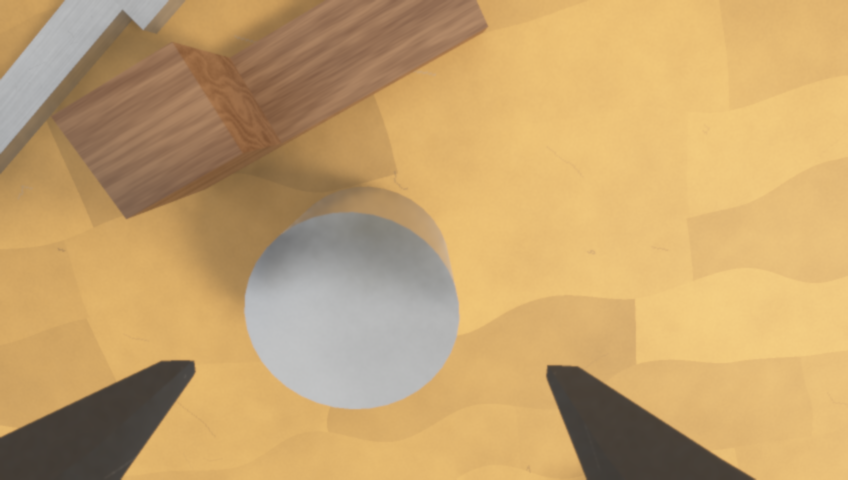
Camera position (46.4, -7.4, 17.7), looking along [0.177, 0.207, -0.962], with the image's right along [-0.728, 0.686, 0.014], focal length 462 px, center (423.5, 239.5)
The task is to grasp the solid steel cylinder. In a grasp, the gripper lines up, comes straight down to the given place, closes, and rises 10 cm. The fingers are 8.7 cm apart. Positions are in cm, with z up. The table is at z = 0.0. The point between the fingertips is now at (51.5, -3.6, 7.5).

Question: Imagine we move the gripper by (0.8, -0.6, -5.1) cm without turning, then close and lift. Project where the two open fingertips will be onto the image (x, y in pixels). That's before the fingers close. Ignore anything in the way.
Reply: (234, 293) and (480, 297)

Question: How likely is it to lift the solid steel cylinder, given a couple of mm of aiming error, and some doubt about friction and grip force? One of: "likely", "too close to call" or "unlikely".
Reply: likely
